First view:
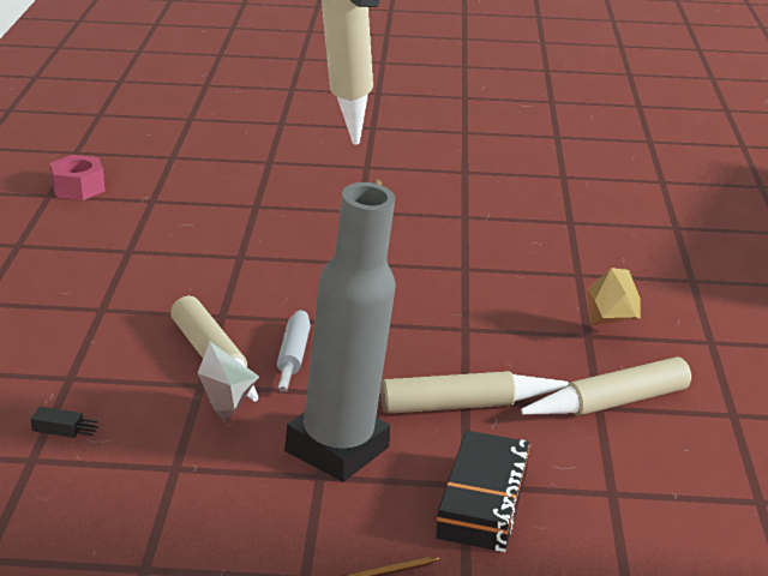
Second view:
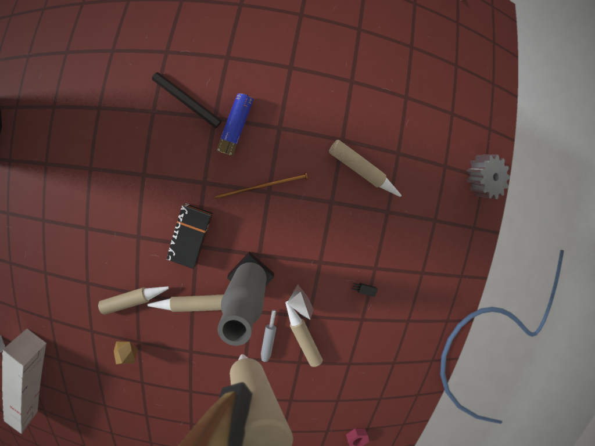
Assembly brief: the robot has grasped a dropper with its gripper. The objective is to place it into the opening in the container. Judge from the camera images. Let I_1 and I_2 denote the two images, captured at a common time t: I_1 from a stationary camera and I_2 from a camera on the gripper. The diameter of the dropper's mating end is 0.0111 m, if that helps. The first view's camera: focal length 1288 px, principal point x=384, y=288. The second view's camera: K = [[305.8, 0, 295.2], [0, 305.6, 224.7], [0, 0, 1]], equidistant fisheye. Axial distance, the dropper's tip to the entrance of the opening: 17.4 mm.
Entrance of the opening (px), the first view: x=368, y=195
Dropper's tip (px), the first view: x=356, y=142
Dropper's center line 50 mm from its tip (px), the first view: x=346, y=20
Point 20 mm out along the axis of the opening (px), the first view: x=375, y=144
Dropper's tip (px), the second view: x=242, y=356
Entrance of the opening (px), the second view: x=234, y=330
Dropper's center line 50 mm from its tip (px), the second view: x=253, y=399
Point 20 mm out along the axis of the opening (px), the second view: x=229, y=349
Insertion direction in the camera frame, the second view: [-0.06, -0.11, 0.99]
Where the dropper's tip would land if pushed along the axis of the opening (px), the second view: x=245, y=340
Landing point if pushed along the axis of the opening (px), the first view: x=350, y=186
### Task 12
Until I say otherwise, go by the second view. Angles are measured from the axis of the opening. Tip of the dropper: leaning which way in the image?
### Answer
Left
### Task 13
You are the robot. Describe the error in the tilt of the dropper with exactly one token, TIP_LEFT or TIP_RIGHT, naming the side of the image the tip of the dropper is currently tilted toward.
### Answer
TIP_LEFT
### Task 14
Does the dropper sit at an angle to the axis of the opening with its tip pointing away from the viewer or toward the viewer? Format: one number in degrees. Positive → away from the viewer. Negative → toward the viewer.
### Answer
+15
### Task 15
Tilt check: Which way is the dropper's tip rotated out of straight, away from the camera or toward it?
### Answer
The tip is rotated 15° away from the camera.
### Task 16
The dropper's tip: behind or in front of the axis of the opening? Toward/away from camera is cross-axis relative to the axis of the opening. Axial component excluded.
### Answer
Behind
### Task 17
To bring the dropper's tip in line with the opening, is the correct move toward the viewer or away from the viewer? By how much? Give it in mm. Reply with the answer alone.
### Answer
Toward, 3.7 mm
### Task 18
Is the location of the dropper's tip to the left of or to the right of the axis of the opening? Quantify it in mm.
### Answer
Right, 7.0 mm
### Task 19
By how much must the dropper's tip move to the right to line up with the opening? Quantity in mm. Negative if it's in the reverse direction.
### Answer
-7.0
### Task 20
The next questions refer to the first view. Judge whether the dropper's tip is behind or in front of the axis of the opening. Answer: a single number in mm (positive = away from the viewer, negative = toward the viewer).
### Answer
+4.5
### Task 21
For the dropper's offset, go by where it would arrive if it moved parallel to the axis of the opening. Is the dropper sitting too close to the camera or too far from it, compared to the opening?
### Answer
Too far
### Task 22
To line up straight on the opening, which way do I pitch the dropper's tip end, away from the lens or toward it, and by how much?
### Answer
Toward the lens, 14°
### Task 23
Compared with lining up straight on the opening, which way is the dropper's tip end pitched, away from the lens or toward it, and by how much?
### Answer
Away from the lens, 14°
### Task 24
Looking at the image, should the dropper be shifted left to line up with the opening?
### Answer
No
